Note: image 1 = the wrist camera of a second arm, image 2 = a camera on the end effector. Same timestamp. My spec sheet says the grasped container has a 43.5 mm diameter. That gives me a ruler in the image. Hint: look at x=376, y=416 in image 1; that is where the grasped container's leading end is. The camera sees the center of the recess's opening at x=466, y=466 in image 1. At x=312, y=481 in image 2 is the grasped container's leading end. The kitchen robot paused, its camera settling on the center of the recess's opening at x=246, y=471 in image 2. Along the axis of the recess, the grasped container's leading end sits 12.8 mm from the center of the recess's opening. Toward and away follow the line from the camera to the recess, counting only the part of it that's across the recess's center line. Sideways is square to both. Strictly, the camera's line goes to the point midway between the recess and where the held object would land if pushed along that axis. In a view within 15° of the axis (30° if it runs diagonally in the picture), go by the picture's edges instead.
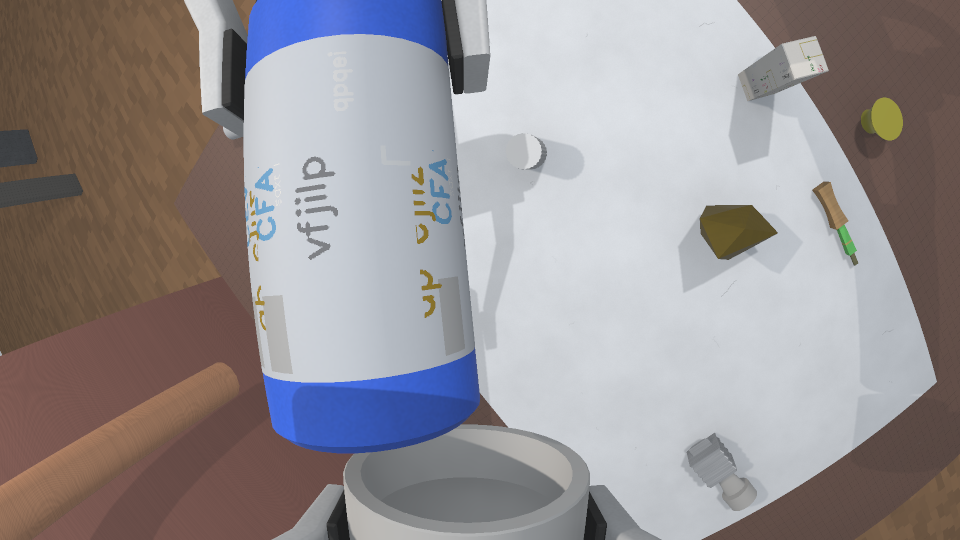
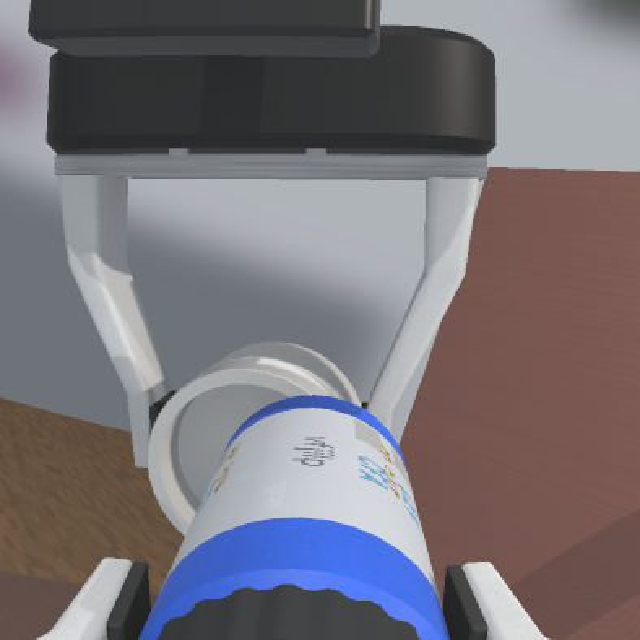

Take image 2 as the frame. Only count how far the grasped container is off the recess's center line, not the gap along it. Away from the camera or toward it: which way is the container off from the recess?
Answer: toward
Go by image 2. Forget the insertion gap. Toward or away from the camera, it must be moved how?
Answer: Away from the camera
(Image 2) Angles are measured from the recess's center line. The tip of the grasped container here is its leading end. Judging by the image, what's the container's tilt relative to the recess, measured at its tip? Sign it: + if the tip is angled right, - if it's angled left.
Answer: -6°
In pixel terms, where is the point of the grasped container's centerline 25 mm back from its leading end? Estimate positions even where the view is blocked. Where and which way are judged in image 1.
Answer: x=361, y=297
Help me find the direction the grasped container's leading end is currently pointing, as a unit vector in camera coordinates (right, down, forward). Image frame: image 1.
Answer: [0.10, 1.00, 0.02]
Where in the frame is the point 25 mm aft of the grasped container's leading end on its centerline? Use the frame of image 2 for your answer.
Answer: x=309, y=524
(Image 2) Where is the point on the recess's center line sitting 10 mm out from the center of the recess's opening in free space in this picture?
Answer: x=237, y=484
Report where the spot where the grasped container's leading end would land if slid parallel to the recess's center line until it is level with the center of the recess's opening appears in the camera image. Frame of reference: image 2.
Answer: x=319, y=464
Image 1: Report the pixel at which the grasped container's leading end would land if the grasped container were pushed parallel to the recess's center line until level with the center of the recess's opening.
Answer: x=379, y=470
